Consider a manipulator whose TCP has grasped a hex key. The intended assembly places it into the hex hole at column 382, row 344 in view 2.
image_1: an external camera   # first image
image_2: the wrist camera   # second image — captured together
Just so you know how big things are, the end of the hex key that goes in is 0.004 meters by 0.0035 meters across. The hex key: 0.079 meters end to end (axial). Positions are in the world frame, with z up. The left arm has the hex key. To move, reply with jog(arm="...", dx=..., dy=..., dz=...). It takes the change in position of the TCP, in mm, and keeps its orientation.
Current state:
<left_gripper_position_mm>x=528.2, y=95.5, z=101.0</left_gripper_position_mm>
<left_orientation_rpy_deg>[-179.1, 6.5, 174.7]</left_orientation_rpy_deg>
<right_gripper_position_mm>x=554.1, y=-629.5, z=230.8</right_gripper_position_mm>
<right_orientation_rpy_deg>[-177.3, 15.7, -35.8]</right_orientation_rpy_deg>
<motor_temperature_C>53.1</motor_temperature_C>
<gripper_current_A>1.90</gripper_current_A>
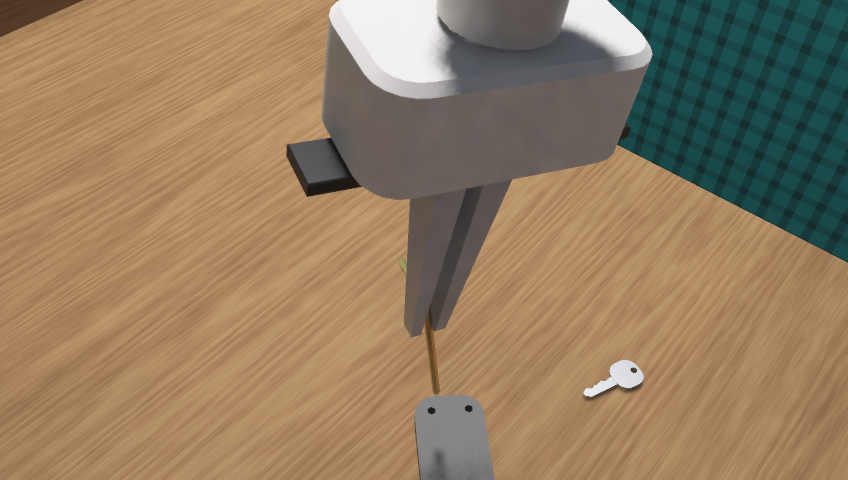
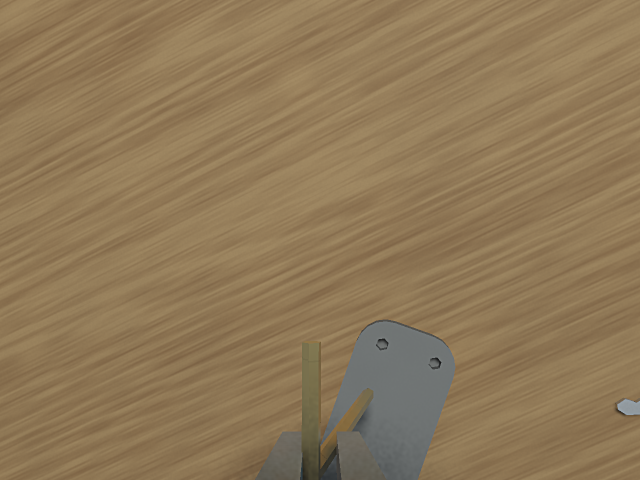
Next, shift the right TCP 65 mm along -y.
jog(arm="right", dx=0.0, dy=-65.0, dz=0.0)
